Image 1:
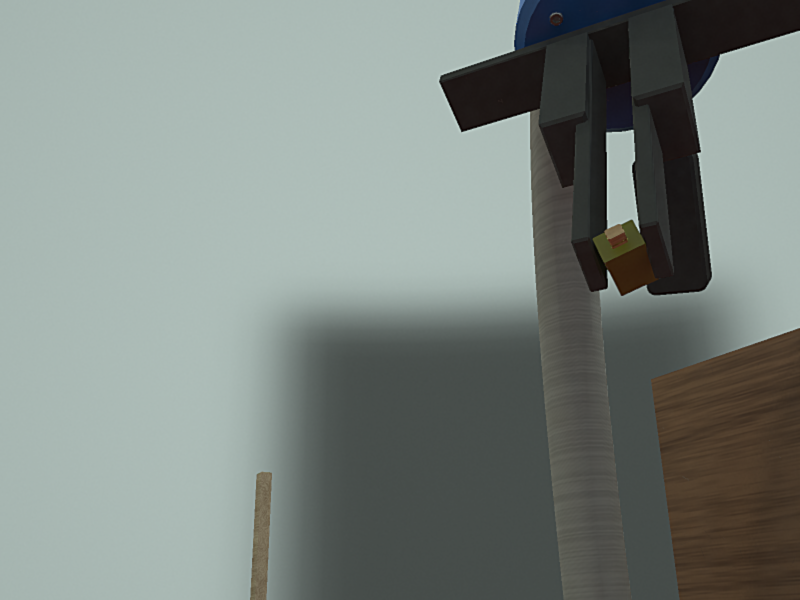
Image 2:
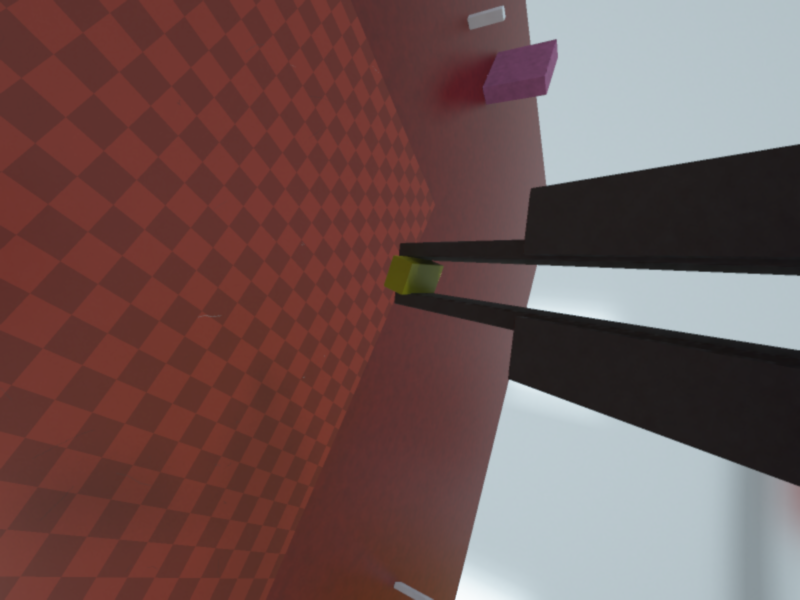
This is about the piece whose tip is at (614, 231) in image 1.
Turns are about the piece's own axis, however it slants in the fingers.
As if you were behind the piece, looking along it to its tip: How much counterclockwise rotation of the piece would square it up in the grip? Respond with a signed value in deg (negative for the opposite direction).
16
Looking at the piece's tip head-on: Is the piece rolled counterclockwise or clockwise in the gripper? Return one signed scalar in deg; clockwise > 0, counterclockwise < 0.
-16
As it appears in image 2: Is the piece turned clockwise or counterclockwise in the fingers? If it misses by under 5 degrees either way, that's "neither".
clockwise
